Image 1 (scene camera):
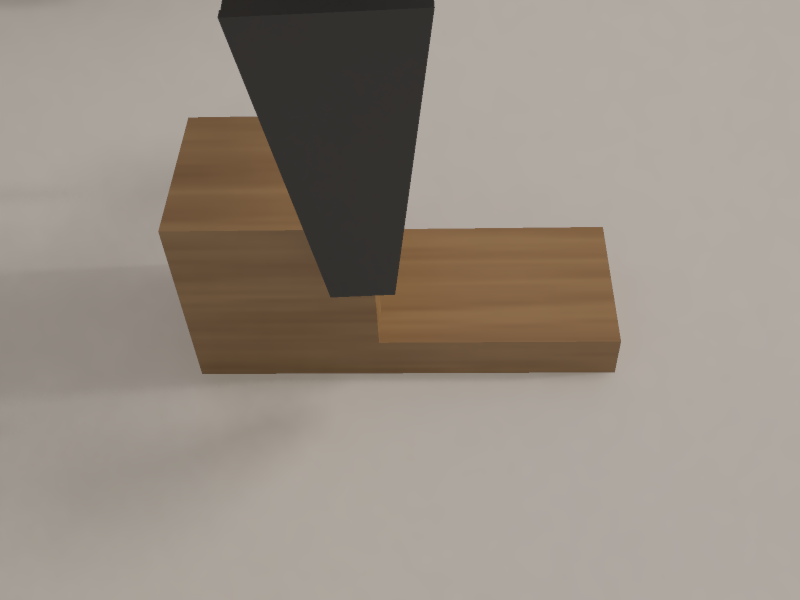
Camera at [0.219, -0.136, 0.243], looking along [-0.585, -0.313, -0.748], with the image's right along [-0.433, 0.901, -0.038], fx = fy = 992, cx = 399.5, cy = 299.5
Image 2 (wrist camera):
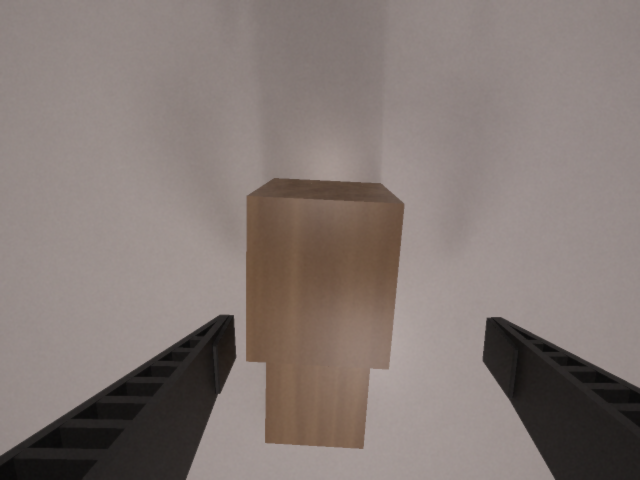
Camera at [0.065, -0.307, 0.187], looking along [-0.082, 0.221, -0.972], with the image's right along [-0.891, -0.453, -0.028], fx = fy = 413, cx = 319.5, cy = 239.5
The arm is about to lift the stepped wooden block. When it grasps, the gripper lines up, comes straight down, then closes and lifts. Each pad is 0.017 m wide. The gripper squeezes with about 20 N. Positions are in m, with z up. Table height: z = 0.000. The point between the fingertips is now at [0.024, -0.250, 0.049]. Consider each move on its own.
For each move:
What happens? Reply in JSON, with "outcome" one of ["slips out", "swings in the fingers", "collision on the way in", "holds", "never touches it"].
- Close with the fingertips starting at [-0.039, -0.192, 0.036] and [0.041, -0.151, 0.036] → {"outcome": "never touches it"}
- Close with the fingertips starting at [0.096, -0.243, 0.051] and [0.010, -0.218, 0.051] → {"outcome": "slips out"}
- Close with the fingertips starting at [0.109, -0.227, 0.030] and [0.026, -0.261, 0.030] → {"outcome": "collision on the way in"}
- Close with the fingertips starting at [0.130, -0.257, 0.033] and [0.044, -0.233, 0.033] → {"outcome": "collision on the way in"}
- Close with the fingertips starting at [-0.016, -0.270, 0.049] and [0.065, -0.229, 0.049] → {"outcome": "holds"}
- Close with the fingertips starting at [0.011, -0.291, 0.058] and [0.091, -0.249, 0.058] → {"outcome": "holds"}
